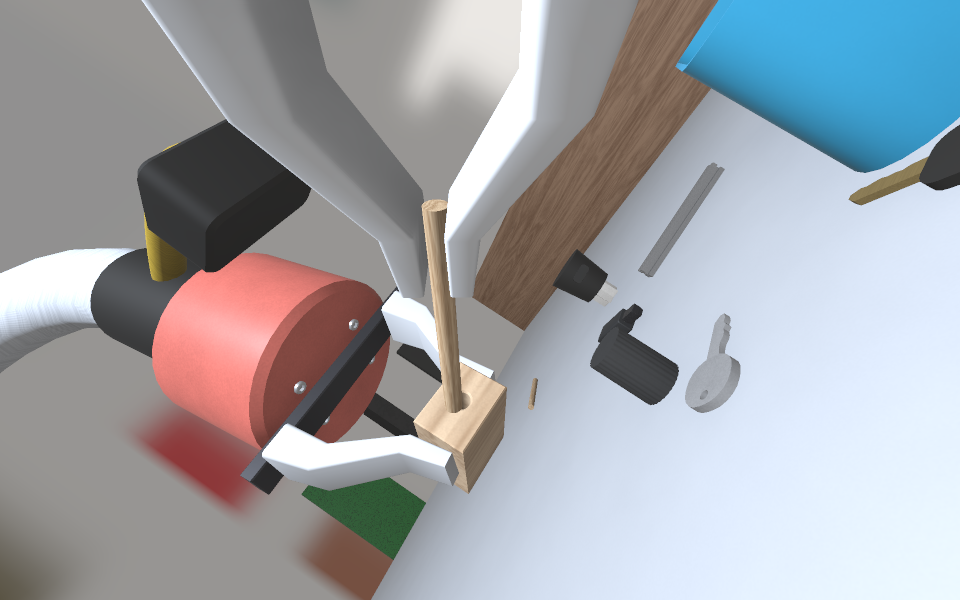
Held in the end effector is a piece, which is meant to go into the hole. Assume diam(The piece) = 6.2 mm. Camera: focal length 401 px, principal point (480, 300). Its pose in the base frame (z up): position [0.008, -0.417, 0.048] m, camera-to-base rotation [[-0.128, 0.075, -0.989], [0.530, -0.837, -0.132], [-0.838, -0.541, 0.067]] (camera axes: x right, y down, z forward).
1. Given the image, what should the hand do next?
Swing the piece's rear end 9.8° closer to the camera, pivoting on its leading end. Move the piece 0.28 cm right and 0.26 cm farther from the camera. Then slide it straight in.
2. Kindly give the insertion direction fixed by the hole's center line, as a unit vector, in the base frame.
[-0.70, -0.64, -0.32]
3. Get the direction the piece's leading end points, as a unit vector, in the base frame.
[-0.57, -0.72, -0.39]
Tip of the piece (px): (453, 405)
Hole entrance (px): (461, 400)
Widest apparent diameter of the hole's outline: 19 px
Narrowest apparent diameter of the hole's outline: 17 px
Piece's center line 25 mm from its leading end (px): (449, 356)
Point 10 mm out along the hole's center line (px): (459, 386)
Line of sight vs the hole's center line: 27.2°
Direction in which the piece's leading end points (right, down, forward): [0.02, 0.78, 0.63]
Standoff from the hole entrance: 0.17 cm
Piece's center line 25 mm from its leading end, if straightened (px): (448, 367)
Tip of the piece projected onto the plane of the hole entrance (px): (454, 407)
